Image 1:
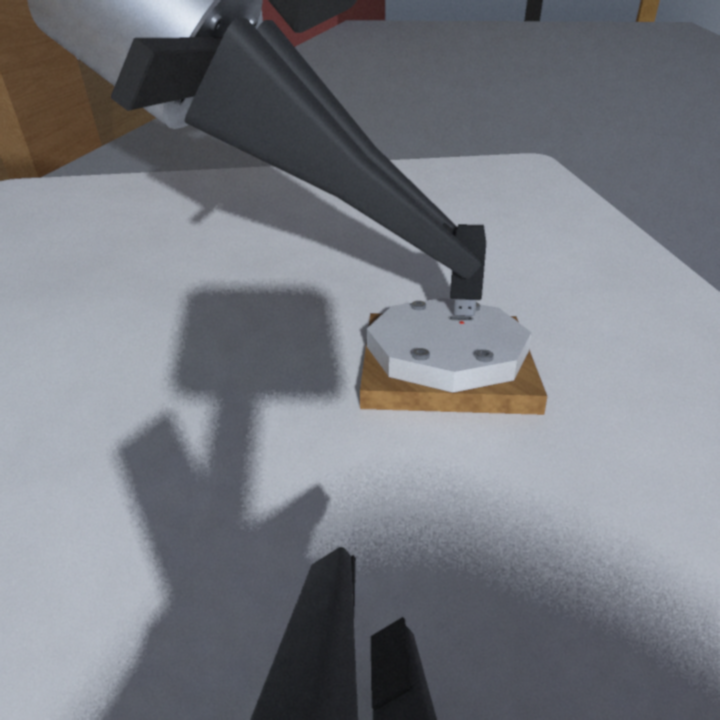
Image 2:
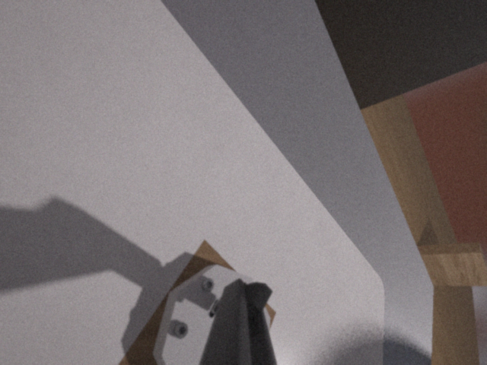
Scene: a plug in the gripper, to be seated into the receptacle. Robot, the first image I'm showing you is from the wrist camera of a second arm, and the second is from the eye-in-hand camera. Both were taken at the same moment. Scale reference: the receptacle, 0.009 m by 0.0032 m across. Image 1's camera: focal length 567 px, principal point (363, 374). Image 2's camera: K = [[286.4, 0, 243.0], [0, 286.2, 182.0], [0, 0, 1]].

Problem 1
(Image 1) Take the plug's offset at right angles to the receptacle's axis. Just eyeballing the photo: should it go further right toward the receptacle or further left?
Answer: It should go further left.
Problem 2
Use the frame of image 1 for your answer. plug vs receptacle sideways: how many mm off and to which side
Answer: 1.3 mm, right
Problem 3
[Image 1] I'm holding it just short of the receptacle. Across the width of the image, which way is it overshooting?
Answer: To the right.
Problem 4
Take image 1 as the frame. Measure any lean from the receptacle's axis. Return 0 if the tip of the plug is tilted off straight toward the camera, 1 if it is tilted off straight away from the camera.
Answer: 0
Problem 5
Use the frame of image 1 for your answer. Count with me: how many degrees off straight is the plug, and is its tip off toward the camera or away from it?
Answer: 8 degrees, toward the camera.
